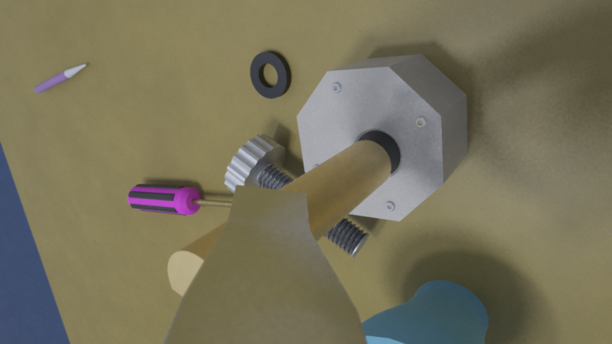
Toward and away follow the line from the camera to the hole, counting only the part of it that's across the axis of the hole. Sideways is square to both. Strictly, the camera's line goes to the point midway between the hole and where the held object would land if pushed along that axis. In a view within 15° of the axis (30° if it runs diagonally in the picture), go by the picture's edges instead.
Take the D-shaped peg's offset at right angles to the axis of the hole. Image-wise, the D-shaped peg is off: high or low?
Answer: Low
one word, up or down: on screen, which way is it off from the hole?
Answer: down
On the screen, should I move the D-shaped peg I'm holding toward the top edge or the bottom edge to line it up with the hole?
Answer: top
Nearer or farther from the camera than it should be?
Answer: farther
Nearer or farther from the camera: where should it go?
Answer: nearer
